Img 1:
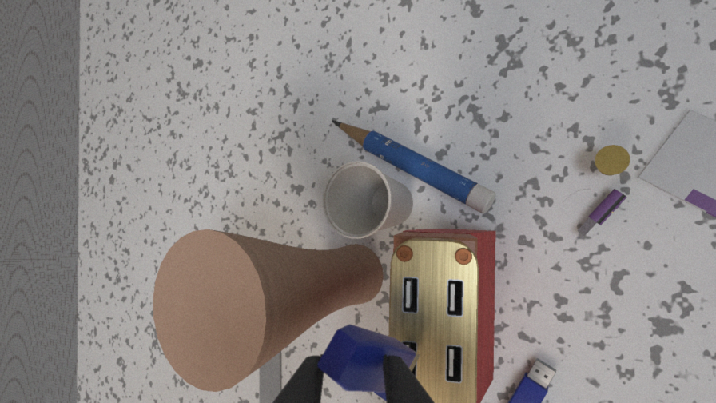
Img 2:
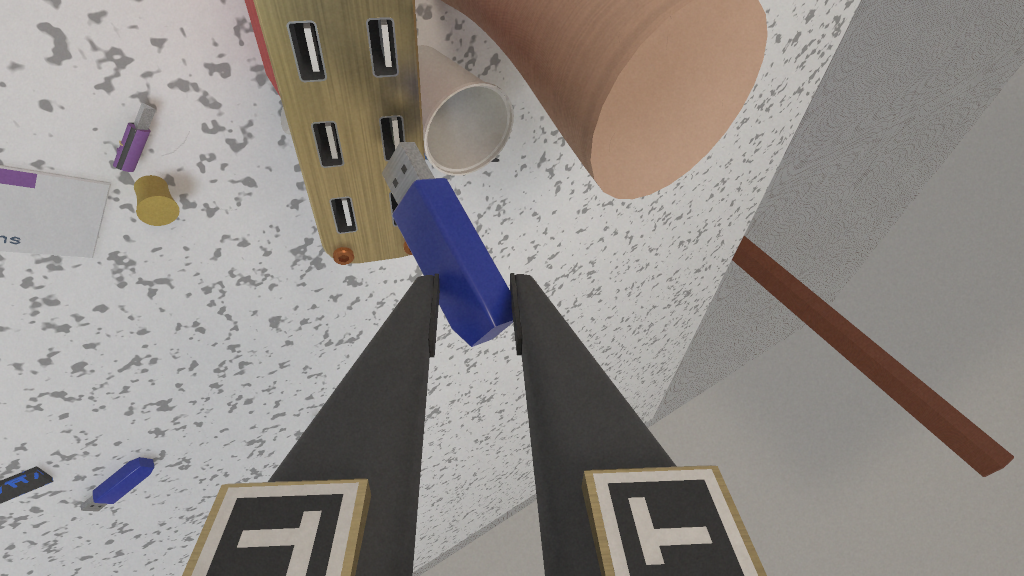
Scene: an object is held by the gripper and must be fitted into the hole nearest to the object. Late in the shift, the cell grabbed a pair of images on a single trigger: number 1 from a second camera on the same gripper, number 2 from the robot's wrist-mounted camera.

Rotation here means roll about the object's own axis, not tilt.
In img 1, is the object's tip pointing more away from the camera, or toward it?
away
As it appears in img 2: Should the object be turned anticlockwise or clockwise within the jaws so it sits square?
anticlockwise
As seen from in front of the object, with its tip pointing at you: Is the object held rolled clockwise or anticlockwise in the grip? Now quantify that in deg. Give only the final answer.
34 degrees anticlockwise
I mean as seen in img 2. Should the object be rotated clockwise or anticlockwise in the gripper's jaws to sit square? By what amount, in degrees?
34 degrees anticlockwise
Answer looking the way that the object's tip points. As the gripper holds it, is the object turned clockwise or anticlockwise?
clockwise
